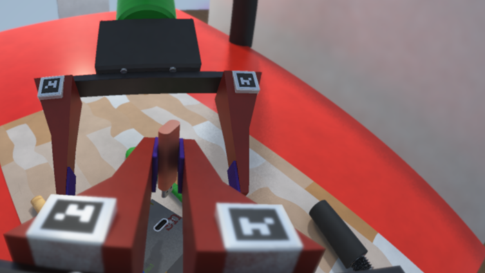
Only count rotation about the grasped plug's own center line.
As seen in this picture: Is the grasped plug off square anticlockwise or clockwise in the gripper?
clockwise
